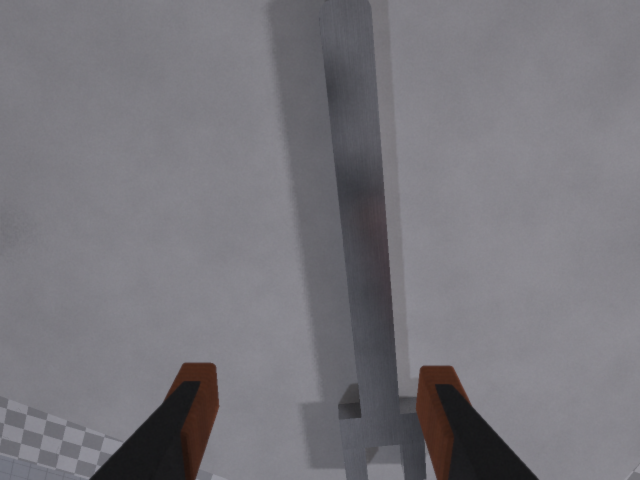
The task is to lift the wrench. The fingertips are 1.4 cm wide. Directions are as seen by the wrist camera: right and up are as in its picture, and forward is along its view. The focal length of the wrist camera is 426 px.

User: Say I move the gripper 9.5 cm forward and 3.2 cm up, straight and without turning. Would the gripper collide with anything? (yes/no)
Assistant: yes

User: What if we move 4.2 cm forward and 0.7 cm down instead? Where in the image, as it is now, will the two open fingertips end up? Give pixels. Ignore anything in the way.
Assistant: (243, 367) and (393, 369)

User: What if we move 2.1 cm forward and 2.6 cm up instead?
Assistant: (232, 290) and (403, 292)

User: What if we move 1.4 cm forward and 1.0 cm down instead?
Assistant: (228, 400) and (407, 403)

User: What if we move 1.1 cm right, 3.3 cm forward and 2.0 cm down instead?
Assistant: (266, 408) and (425, 410)
